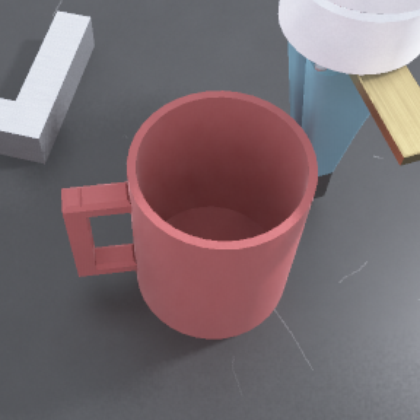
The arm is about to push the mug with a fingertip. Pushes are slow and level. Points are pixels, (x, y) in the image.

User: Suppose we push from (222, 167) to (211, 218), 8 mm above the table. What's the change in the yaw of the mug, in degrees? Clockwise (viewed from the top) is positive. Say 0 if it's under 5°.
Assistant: 0
